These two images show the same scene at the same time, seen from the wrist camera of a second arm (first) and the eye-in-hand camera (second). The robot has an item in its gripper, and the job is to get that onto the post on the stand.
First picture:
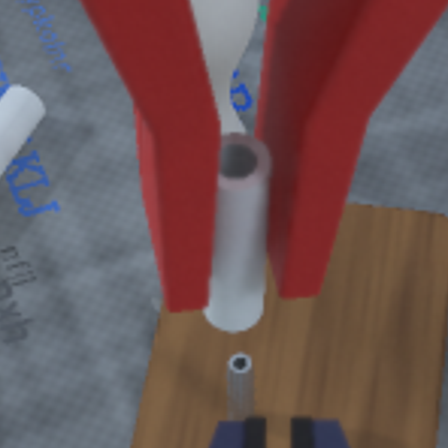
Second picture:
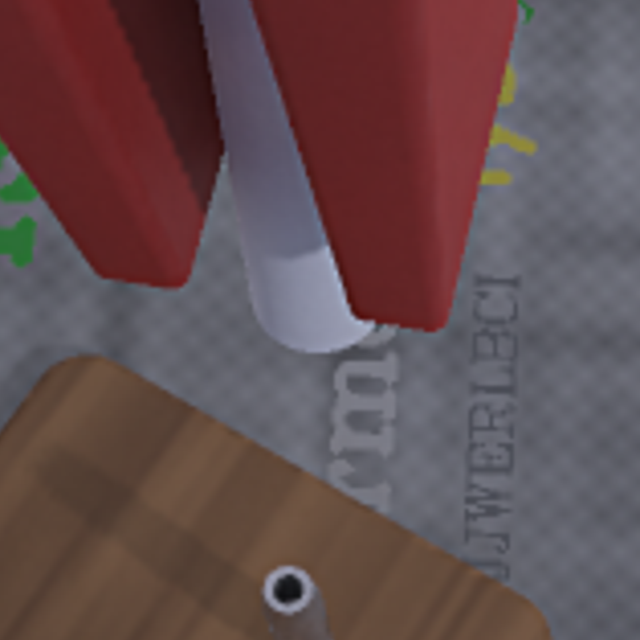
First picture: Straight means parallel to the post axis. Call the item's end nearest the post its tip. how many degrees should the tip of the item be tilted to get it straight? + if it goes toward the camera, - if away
+6°
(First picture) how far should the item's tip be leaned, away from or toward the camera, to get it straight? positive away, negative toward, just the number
-6°
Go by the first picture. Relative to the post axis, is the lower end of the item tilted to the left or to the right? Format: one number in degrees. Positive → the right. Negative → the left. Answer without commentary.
-1
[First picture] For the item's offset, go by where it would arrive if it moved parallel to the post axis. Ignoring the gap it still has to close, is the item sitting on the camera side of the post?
Yes
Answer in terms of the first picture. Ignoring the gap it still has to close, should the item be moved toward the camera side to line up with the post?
No
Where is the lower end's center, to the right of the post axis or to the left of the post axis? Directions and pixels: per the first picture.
Left
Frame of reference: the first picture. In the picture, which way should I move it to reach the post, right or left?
right
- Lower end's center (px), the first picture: (233, 306)
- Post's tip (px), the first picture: (240, 363)
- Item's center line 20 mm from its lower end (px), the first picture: (234, 216)
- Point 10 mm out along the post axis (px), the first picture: (239, 322)
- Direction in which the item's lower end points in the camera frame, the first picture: [-0.03, 0.41, 0.91]
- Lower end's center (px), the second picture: (318, 298)
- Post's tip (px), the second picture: (288, 589)
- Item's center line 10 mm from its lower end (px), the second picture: (306, 192)
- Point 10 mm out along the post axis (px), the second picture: (272, 539)
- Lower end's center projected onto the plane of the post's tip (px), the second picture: (350, 473)
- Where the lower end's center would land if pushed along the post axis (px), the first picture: (237, 418)
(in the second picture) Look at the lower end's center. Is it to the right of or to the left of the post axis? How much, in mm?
Right, 6 mm
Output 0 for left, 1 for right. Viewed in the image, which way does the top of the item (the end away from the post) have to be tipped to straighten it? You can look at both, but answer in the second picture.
0
